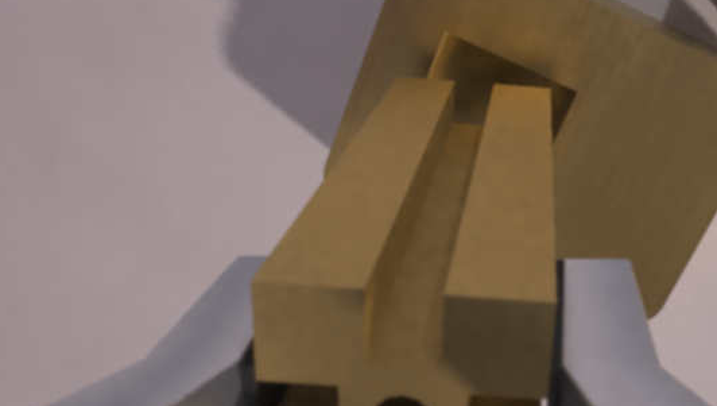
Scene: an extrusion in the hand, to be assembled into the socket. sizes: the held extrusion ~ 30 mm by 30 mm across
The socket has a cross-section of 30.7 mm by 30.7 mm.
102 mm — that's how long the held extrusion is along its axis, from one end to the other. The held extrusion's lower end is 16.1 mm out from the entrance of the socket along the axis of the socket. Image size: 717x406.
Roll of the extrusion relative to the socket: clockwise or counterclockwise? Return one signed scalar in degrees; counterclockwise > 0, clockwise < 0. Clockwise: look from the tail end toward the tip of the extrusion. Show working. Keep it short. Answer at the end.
Across its tip, its midline runs from [397, 150] to [544, 162]
Matched to the socket, that would run from [402, 126] to [538, 185]
So it's rolled about 20° counterclockwise
Final answer: 20
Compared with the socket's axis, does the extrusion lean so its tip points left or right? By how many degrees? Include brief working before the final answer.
Tip at [471, 156]
50 mm back along its center line: [448, 244]
If it were straight, that would be at [445, 250]
The difference has a component of 1.0 px right
At about 6.47 px/mm, that's 1.0 / 6.47 = 0.2 mm
Its tail end leans asin(0.2 / 50) = 0° that way
Final answer: 0°
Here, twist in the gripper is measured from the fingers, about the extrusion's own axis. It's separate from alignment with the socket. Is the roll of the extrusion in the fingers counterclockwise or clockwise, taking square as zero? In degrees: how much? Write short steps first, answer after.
Across its tip, its midline runs from [397, 150] to [544, 162]
Square in the fingers, that would run from [397, 156] to [544, 156]
So it's rolled about 5° clockwise
Final answer: 5° clockwise
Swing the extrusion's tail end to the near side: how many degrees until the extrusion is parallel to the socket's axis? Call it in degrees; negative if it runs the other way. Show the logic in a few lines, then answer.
Tip at [471, 156]
50 mm back along its center line: [448, 244]
If it were straight, that would be at [445, 250]
The difference has a component of 6.2 px to the near side
At about 5.91 px/mm, that's 6.2 / 5.91 = 1.0 mm
Its tail end leans asin(1.0 / 50) = 1° that way, so its tip points to the far side
Final answer: -1
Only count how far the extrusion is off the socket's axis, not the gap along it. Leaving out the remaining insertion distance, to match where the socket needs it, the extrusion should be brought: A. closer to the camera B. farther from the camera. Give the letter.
A
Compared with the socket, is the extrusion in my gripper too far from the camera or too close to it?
It's too far from the camera.
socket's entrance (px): [484, 126]
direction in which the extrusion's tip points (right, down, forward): [0.00, -0.42, 0.91]
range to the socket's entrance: 20.8 cm
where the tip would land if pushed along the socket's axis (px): [477, 135]
